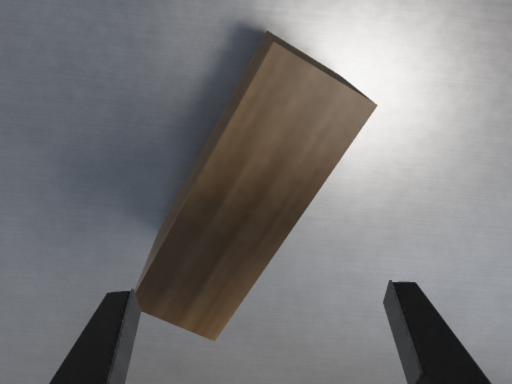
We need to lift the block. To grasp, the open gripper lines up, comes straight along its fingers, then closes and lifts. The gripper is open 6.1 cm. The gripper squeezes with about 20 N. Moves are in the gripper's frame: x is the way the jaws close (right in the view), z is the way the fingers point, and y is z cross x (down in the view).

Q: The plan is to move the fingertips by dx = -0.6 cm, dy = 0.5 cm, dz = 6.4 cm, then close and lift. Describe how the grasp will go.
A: It's held firmly, and lifts cleanly.

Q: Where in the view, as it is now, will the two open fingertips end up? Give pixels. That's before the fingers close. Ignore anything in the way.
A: [158, 164] and [321, 158]

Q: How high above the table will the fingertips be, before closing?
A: 1.4 cm

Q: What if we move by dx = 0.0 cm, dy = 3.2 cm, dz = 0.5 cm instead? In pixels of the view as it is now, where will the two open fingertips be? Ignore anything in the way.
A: [163, 350] and [363, 343]

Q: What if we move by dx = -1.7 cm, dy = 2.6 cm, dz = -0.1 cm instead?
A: [98, 357] and [312, 350]

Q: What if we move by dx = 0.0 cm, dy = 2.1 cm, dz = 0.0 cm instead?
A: [154, 345] and [372, 338]
